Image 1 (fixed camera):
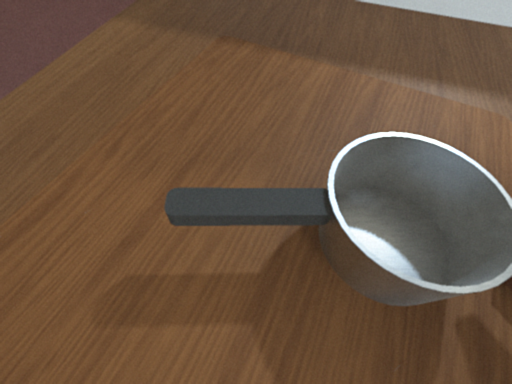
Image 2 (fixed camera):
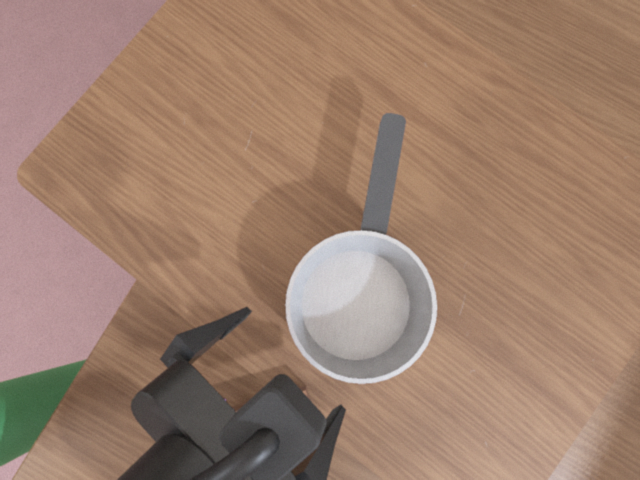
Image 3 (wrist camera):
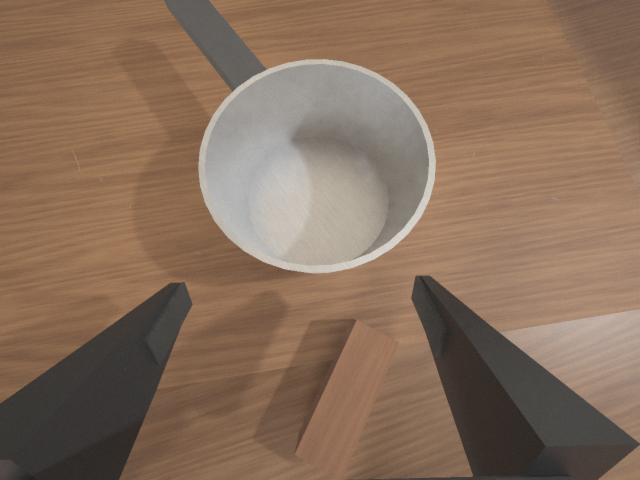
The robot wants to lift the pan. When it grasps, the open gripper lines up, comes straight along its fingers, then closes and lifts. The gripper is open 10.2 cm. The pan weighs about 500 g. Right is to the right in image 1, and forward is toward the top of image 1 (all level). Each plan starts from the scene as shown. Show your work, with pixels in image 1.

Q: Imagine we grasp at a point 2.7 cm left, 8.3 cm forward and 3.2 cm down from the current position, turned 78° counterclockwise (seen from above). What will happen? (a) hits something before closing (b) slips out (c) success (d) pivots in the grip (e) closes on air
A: Open fingertips: [370, 147] and [484, 218]
Their height above the table: 3.6 cm
Way in: clear.
The fingers overlap it by 3.0 cm from their tips.
They meet a corner or a slope.
That's too steep for friction to hold.
Answer: b

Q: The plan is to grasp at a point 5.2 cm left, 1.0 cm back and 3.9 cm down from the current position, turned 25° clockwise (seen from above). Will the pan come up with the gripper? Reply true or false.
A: Open fingertips: [371, 341] and [472, 258]
Their height above the table: 2.9 cm
Way in: a finger hits the pan at [496, 257].
Answer: false
